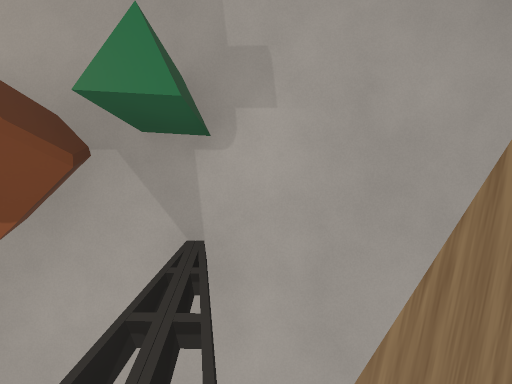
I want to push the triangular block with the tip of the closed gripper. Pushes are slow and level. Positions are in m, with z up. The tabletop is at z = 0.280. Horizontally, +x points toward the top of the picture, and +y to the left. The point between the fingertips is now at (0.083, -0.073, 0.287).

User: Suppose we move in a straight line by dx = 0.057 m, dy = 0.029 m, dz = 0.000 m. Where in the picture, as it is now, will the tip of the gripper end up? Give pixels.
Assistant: (131, 114)

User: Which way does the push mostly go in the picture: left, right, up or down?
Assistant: up

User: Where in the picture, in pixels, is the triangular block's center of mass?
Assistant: (159, 94)

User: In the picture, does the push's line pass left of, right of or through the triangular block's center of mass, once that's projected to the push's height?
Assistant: Left of it

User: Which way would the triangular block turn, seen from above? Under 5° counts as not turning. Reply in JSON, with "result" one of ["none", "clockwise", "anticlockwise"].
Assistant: {"result": "clockwise"}

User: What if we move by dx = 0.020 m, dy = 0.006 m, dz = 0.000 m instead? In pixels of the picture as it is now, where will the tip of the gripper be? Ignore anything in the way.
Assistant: (183, 202)

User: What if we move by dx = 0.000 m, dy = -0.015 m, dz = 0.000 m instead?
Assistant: (231, 250)

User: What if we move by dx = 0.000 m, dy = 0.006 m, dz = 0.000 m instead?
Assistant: (183, 249)
